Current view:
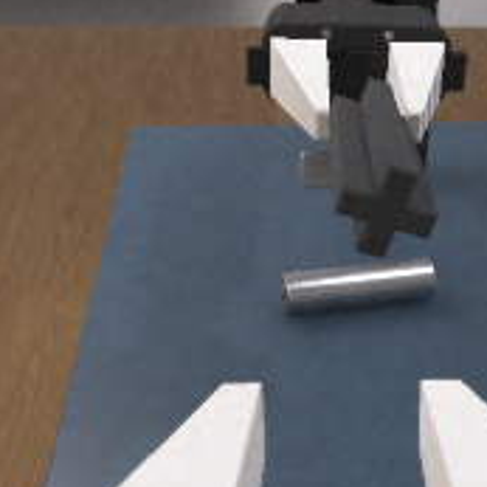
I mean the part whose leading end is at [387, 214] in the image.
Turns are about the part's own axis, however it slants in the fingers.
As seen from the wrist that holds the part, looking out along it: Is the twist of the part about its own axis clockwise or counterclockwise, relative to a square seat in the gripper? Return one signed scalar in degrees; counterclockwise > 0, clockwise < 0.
16
